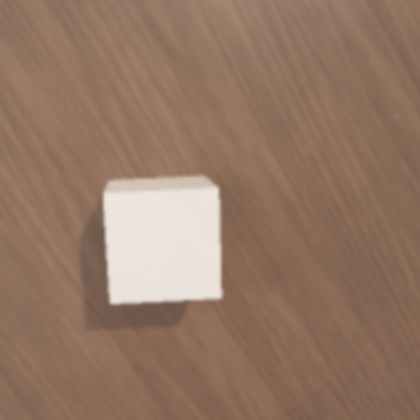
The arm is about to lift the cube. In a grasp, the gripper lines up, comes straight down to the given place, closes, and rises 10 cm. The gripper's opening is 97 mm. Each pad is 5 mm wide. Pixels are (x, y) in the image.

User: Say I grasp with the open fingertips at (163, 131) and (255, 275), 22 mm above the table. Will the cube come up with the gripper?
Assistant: No.
